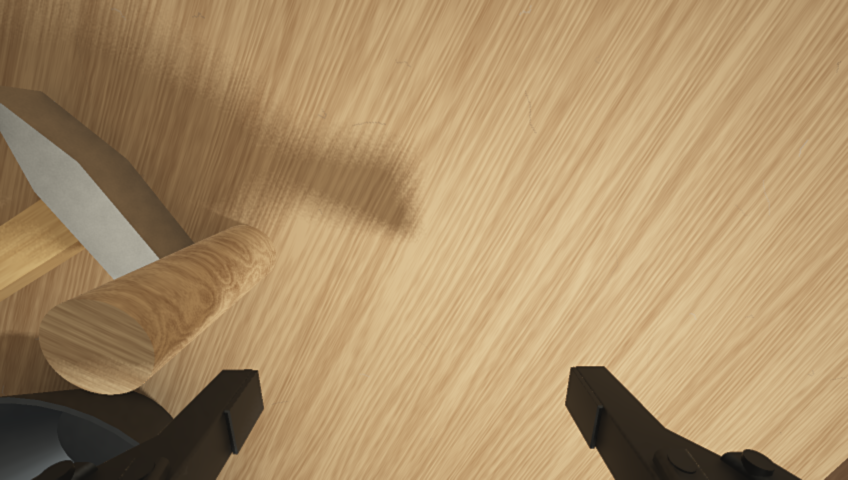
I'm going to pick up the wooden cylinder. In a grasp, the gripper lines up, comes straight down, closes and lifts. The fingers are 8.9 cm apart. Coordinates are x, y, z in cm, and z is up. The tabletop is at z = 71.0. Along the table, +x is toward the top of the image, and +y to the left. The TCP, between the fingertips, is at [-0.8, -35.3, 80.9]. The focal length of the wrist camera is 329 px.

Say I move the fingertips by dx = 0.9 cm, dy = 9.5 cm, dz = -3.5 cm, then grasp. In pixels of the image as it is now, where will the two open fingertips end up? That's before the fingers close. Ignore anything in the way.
[43, 306] and [282, 304]

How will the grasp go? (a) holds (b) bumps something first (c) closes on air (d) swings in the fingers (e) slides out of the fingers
a

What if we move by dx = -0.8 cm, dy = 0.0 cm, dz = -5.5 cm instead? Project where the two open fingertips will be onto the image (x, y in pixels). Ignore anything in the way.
[318, 317] and [512, 316]

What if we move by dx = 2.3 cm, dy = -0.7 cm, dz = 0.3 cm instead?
[270, 323] and [608, 321]

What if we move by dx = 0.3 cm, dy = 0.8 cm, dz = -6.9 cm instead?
[308, 283] and [490, 282]
